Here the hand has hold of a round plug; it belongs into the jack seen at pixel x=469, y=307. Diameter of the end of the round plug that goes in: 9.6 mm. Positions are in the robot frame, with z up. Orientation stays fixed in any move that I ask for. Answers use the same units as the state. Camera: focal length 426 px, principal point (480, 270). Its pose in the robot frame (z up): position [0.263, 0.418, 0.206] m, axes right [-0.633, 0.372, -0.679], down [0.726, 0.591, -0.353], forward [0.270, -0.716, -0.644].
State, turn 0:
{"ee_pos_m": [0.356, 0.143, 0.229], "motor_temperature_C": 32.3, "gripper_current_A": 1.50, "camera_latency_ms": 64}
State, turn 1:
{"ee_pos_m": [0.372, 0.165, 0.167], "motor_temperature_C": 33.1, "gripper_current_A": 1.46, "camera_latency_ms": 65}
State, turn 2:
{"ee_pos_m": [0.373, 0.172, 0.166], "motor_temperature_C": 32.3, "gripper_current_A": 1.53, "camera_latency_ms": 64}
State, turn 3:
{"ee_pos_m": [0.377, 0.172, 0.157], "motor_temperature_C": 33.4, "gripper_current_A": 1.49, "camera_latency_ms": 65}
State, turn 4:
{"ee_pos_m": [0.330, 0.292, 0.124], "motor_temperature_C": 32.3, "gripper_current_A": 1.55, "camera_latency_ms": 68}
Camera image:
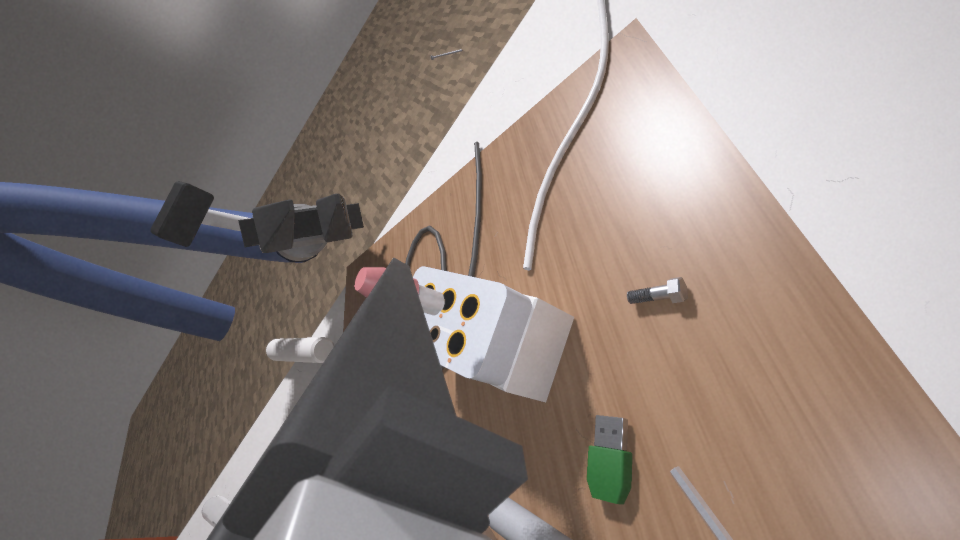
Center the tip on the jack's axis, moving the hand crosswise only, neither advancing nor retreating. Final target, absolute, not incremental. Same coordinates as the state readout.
[0.330, 0.284, 0.124]
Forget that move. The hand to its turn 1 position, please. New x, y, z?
[0.372, 0.165, 0.167]
